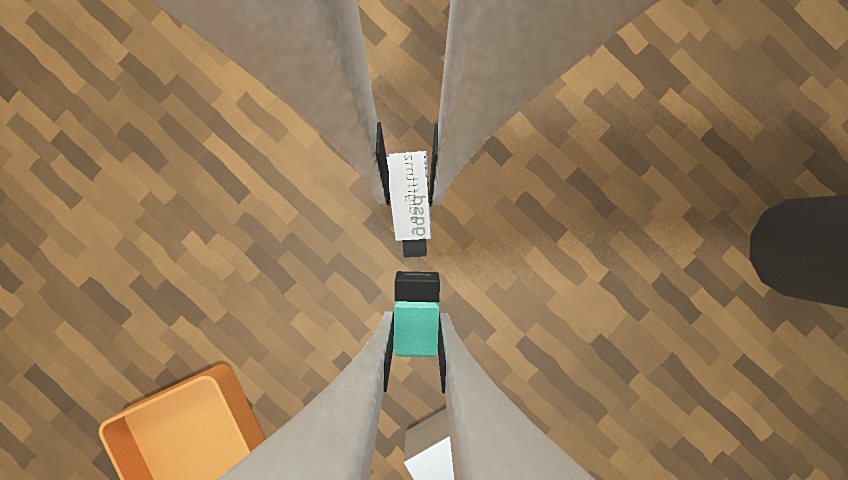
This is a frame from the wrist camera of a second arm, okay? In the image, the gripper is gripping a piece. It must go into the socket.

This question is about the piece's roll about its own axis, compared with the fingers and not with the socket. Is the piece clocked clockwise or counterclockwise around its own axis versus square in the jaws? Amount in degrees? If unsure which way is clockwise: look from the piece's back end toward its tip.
Clockwise, 7 degrees
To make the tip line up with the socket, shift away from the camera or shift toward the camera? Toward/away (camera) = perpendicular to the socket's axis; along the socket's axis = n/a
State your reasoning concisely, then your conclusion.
Tip at [415, 255], socket at [417, 275]
Gap along the axis ≈ 4.9 mm
Pushed straight in, it lands at [415, 271]
Its miss has a component of 3.6 px away from the camera
Scale that way ≈ 0.99 px/mm
Offset = 3.6 / 0.99 = 3.6 mm
=> Toward
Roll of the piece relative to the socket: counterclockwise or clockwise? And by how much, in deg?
Clockwise, 7 degrees
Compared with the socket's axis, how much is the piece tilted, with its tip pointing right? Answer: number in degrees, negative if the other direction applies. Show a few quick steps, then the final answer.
Tip at [415, 255]
20 mm back along its center line: [409, 187]
If it were straight, that would be at [417, 187]
The difference has a component of 8.0 px left
At about 3.53 px/mm, that's 8.0 / 3.53 = 2.3 mm
Its back end leans asin(2.3 / 20) = 7° that way, so its tip points right
=> 7
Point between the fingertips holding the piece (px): [409, 194]
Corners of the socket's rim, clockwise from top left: [405, 273], [429, 274], [430, 277], [404, 276]
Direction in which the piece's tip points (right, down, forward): [0.09, 0.98, 0.20]
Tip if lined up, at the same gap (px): [418, 259]
